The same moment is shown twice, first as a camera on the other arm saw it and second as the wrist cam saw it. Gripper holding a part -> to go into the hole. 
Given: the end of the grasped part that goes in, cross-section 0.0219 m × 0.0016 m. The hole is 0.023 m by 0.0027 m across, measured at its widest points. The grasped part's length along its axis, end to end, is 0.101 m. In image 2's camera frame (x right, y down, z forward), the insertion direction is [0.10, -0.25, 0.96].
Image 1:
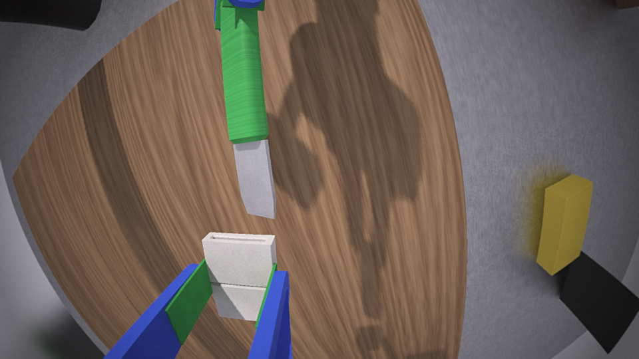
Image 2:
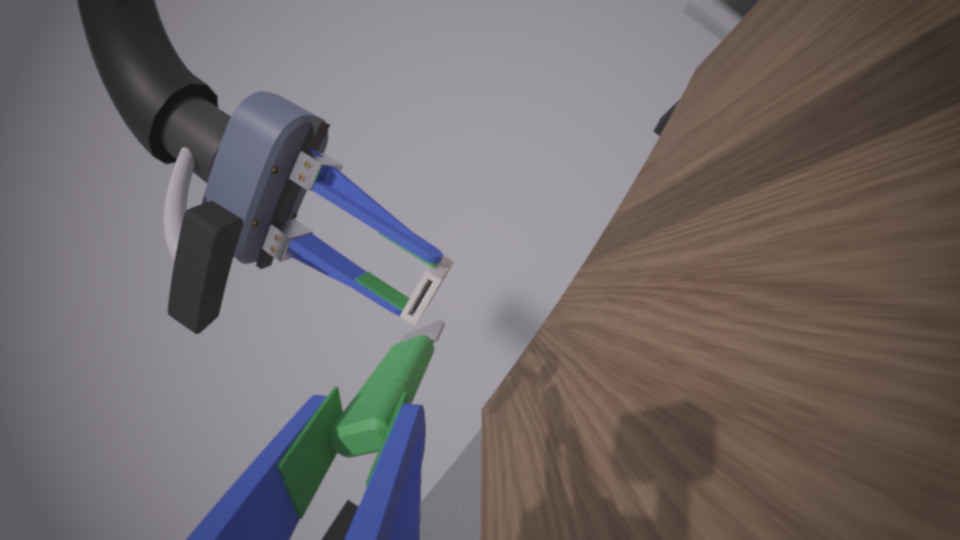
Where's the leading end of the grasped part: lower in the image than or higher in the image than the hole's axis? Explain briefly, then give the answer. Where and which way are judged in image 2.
Leading end at x=426, y=325, hole at x=419, y=299
Gap along the axis ≈ 6.5 mm
Pushed straight in, it lands at x=429, y=320
Its miss has a component of 21.5 px toward the bottom of the picture
Scale that way ≈ 1.82 px/mm
Offset = 21.5 / 1.82 = 11.8 mm
Answer: Lower
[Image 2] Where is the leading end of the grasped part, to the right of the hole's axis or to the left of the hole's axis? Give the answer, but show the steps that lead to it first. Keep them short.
Leading end at x=426, y=325, hole at x=419, y=299
Gap along the axis ≈ 6.5 mm
Pushed straight in, it lands at x=429, y=320
Its miss has a component of 8.6 px to the right
Scale that way ≈ 1.89 px/mm
Offset = 8.6 / 1.89 = 4.6 mm
Answer: Right
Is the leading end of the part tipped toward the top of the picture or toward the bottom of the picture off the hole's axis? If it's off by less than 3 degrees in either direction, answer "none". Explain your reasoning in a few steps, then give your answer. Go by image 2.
Leading end at x=426, y=325
50 mm back along its center line: x=403, y=365
If it were straight, that would be at x=397, y=376
The difference has a component of 11.1 px toward the top of the picture
At about 2.28 px/mm, that's 11.1 / 2.28 = 4.9 mm
Its tail end leans asin(4.9 / 50) = 6° that way, so its leading end points toward the bottom of the picture
Answer: Down
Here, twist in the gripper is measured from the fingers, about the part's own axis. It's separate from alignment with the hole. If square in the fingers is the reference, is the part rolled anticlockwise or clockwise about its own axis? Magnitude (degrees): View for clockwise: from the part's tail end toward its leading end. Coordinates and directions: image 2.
Anticlockwise, 22 degrees
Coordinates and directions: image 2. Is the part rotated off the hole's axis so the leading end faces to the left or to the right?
Left
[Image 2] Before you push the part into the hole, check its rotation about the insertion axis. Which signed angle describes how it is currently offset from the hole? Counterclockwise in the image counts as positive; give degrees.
-37°
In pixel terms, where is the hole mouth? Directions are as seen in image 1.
x=238, y=238
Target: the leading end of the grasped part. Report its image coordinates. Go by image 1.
x=260, y=215
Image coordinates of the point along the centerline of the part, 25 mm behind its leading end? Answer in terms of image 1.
x=251, y=158
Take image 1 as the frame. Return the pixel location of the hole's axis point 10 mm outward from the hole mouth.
x=235, y=215
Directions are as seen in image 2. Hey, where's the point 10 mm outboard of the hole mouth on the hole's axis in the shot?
x=414, y=305
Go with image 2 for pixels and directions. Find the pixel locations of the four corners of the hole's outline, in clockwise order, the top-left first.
x=428, y=279, x=432, y=282, x=412, y=317, x=407, y=315
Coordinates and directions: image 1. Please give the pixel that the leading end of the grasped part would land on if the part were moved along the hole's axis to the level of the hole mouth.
x=261, y=229
